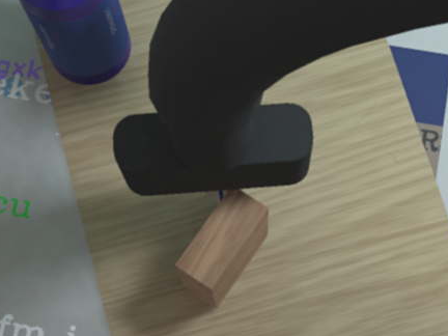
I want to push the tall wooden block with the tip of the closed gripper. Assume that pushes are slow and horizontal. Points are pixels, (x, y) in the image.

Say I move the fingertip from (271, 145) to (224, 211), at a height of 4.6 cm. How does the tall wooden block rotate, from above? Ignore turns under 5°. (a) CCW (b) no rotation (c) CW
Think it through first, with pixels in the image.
In the image, it goes mostly down.
The center of mass is at (224, 249). Projected to the push's height, it's at (223, 245).
The push's line passes left of the center of mass.
Pushing down, left of the center of mass, turns it counterclockwise.
Answer: a
